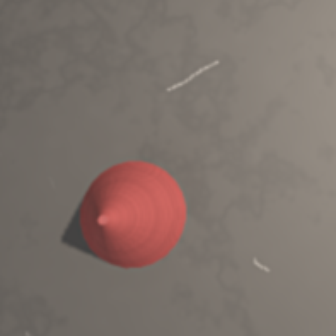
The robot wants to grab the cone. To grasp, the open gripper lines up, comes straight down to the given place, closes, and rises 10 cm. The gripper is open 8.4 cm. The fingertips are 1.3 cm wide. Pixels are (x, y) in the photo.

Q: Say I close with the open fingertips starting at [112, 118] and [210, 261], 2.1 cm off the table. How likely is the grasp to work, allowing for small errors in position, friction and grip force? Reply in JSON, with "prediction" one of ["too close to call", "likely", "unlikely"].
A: {"prediction": "unlikely"}
